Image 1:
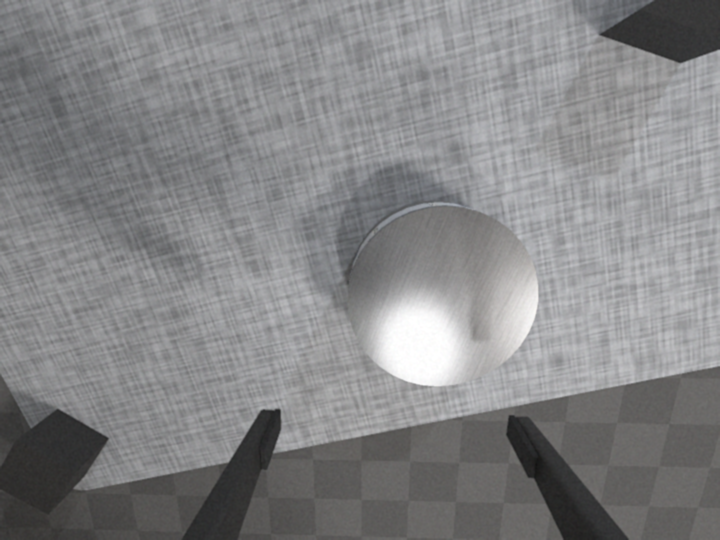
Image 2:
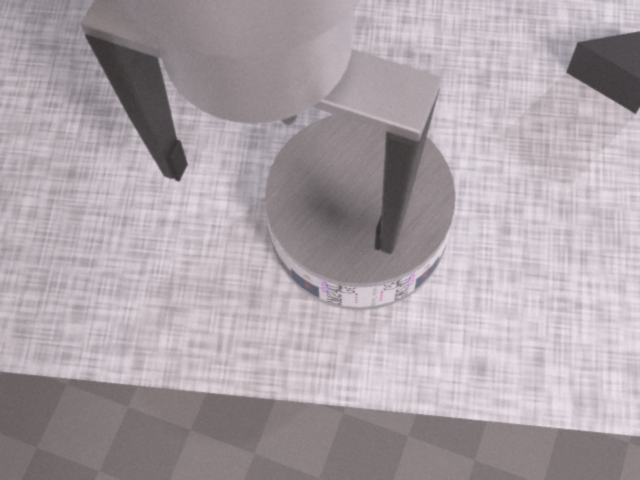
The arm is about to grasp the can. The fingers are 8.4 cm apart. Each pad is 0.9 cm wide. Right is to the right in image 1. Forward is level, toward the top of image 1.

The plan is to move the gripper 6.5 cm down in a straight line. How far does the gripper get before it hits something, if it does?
About 4.0 cm
